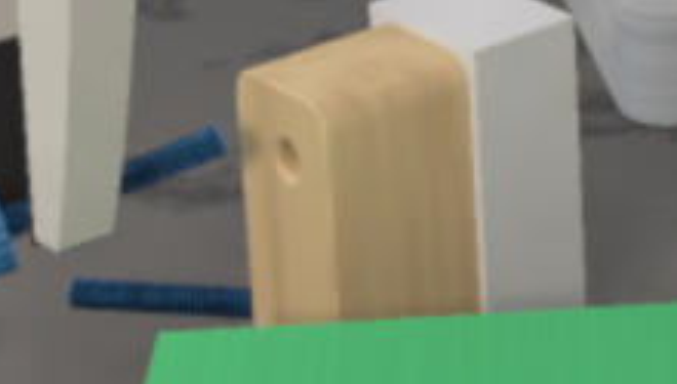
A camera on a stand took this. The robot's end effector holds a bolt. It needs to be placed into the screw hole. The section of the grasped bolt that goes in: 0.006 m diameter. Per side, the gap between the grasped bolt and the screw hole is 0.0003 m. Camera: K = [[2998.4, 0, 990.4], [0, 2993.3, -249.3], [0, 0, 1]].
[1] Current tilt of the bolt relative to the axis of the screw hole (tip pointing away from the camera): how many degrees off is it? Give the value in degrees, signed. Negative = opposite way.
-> -19.8

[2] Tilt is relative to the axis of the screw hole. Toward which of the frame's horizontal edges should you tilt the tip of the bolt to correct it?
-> Toward the bottom edge

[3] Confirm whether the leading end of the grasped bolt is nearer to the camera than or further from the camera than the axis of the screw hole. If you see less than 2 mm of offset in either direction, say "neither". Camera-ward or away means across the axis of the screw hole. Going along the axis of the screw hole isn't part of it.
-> neither

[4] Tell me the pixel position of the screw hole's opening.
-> x=286, y=160

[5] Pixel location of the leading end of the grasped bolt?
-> x=220, y=140

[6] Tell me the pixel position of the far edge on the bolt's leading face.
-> x=218, y=140

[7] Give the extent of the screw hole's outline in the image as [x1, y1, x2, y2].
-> [275, 141, 298, 179]

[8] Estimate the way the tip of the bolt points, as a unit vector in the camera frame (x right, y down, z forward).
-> [0.85, -0.33, 0.40]

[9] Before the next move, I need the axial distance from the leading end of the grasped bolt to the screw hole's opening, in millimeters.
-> 10 mm

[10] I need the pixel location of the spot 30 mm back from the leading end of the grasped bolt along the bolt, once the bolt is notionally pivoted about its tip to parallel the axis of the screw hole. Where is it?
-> x=56, y=198

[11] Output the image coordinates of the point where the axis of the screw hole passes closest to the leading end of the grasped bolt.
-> x=236, y=178

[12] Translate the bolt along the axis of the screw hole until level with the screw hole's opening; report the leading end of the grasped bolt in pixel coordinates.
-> x=271, y=122
